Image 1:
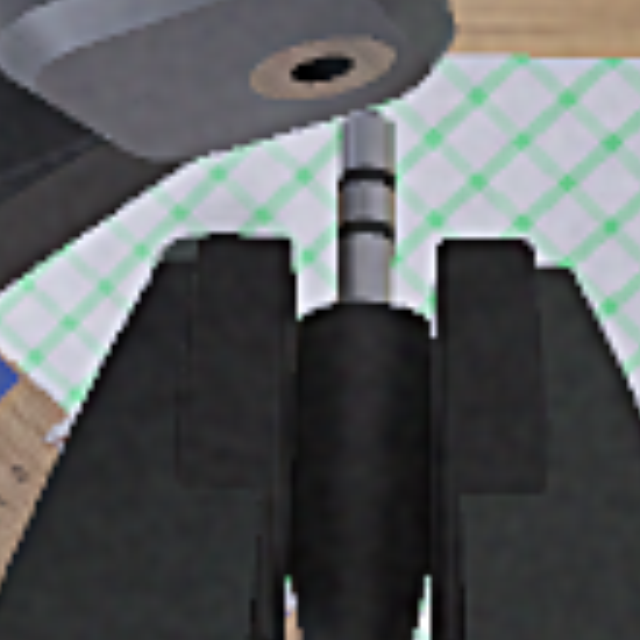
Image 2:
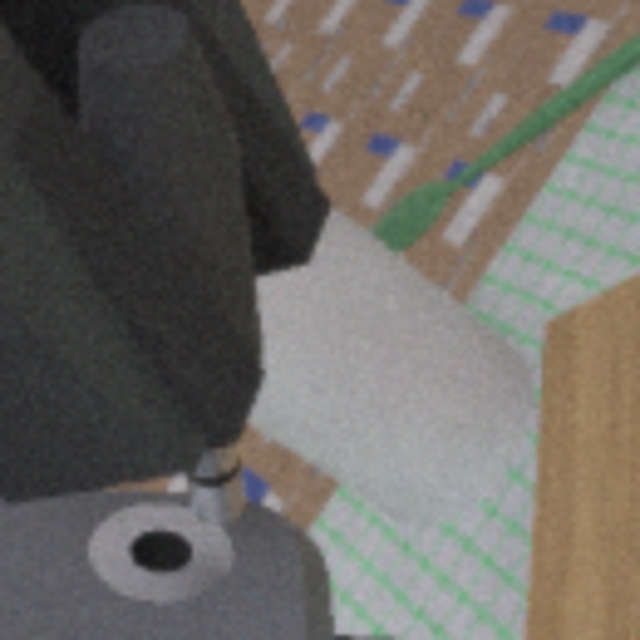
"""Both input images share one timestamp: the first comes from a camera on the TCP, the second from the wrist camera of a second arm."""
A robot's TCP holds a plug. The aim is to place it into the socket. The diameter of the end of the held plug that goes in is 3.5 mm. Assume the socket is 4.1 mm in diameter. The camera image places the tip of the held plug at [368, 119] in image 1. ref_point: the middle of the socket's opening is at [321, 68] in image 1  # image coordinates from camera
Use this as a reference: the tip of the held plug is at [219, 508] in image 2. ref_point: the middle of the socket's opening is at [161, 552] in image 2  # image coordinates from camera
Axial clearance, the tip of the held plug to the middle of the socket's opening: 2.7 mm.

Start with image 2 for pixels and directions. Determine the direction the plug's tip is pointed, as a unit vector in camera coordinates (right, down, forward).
[0.19, 0.56, 0.81]
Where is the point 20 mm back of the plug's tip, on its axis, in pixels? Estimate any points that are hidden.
[179, 279]
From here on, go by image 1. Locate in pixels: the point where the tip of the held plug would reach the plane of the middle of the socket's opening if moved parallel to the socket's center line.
[359, 79]
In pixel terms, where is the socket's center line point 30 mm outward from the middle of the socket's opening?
[415, 542]
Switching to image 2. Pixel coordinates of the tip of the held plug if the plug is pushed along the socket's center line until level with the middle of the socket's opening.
[216, 539]
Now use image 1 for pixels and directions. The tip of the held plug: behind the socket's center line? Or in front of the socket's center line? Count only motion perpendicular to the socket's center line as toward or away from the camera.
Behind
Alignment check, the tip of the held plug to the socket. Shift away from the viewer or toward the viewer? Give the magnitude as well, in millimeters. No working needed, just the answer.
Toward, 3.1 mm
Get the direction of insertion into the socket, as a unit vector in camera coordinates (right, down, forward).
[-0.18, -0.94, 0.30]
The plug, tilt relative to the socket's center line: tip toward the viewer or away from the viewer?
Away
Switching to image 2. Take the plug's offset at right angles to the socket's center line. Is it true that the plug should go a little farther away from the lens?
No
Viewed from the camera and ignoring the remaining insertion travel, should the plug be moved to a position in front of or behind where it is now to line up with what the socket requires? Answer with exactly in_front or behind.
in_front
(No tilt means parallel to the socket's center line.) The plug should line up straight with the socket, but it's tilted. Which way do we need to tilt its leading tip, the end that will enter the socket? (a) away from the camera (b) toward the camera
b
